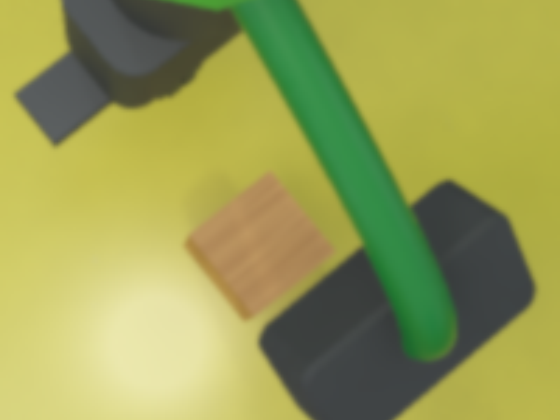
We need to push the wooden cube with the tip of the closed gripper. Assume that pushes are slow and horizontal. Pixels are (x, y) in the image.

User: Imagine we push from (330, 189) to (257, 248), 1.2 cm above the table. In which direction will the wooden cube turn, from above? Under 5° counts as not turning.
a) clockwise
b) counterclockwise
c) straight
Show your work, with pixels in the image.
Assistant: In the image, it goes mostly left.
The center of mass is at (256, 248).
The push's line passes through the center of mass.
Pushing left, through the center of mass, slides it with almost no turn.
Answer: c
